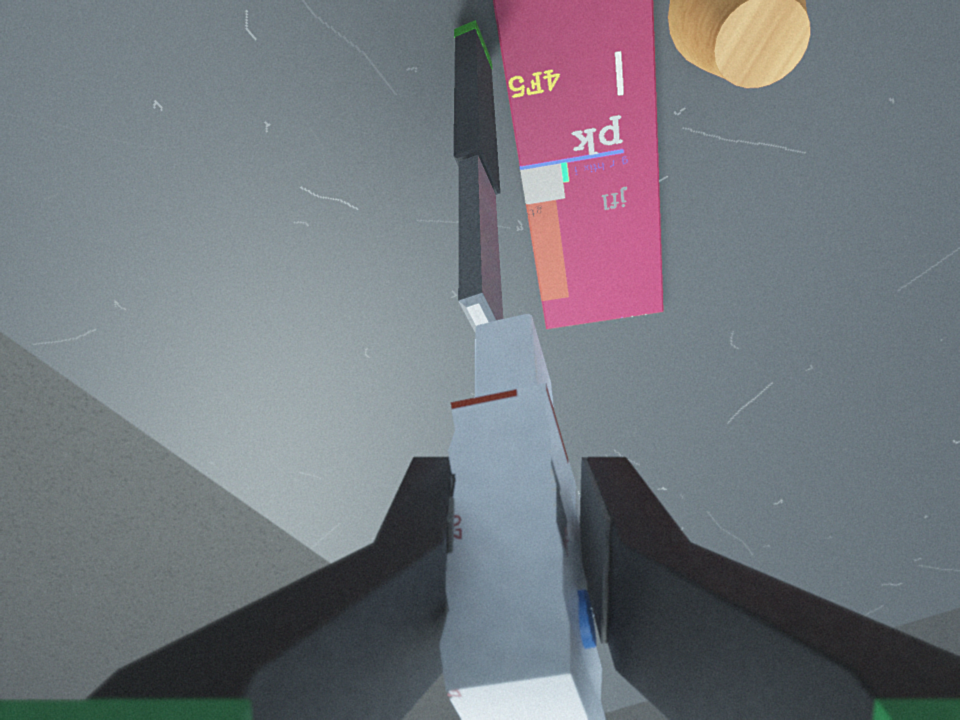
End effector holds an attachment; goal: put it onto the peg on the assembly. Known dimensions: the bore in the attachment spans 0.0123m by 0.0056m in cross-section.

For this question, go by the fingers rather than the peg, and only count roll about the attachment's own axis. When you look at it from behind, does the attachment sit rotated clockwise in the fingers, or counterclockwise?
counterclockwise
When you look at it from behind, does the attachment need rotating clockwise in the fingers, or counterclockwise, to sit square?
clockwise
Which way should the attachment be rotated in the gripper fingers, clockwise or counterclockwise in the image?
Clockwise
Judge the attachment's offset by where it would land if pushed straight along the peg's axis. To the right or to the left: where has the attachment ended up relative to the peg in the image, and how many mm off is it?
To the right, 5.4 mm
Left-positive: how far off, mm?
-5.4 mm
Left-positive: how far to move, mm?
5.4 mm
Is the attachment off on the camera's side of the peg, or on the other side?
the camera's side
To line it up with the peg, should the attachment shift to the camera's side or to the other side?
the other side
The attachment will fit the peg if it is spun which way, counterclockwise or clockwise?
counterclockwise
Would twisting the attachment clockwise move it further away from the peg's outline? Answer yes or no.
Yes
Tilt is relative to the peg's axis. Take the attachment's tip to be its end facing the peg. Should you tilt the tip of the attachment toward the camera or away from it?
toward
